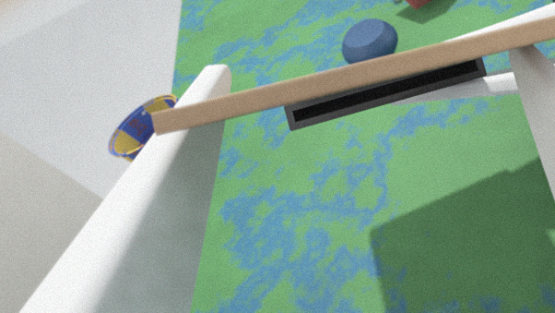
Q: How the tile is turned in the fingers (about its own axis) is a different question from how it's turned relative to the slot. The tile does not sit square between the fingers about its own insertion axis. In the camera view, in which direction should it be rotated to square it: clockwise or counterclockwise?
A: Clockwise

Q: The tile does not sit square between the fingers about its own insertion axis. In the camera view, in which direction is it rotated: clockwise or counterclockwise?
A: Counterclockwise

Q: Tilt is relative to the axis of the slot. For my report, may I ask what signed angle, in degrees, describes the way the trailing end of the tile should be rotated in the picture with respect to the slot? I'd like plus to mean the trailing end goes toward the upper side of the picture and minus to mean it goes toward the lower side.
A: -4°

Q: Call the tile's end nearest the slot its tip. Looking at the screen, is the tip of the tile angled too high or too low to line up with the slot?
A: Too low

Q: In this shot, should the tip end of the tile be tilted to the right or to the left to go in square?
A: It should be tilted to the right.

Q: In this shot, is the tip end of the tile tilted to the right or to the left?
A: It's tilted to the left.

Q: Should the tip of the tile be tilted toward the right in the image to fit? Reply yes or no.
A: yes

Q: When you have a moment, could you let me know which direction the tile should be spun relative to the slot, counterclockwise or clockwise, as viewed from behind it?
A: Counterclockwise

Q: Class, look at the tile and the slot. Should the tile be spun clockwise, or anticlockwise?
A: anticlockwise

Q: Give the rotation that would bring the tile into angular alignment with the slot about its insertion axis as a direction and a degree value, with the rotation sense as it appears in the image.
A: anticlockwise 2 deg

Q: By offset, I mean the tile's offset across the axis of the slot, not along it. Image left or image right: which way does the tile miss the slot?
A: Image left

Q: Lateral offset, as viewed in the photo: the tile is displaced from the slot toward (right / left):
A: Left

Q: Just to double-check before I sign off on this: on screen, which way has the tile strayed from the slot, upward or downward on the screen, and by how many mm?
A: Upward, 5 mm

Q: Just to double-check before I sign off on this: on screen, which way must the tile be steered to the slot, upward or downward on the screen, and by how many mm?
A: Downward, 5 mm

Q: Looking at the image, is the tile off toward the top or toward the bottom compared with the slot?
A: It's off toward the top of the image.
